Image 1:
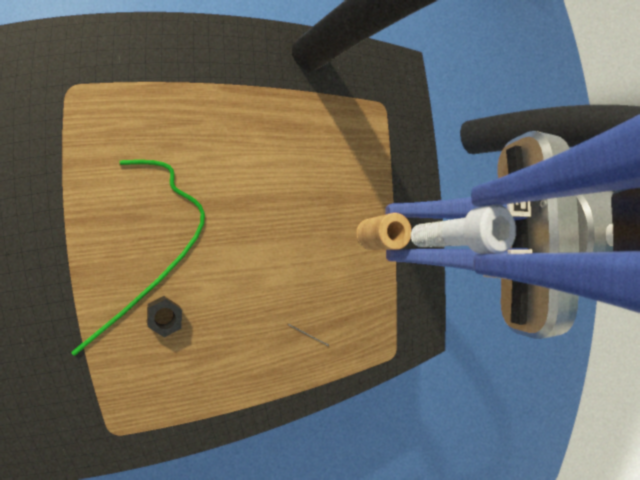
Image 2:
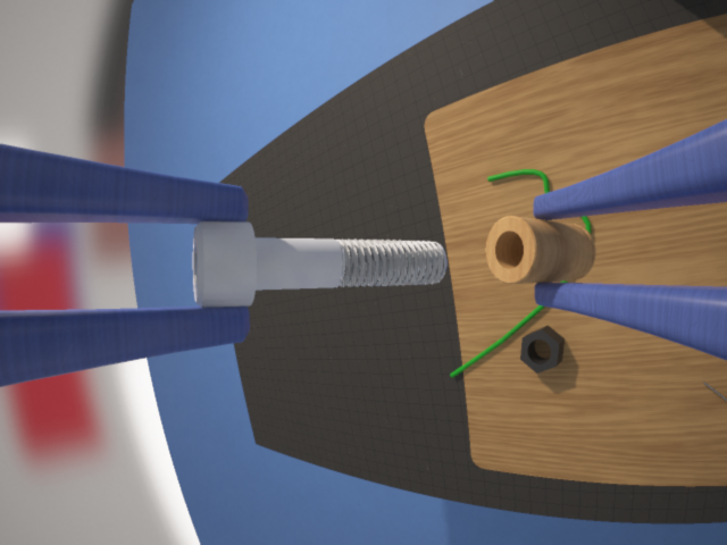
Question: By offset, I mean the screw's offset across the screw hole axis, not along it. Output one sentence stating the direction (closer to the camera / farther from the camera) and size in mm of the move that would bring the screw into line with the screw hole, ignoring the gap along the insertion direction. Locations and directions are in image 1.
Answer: Move it 1 mm farther from the camera.
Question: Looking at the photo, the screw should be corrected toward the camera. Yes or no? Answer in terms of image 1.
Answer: No
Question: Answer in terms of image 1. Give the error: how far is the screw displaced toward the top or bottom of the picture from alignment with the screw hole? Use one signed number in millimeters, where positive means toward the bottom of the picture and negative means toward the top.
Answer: +3 mm
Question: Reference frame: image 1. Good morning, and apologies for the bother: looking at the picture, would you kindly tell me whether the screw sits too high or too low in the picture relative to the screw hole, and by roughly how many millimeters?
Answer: Too low, by 3 mm
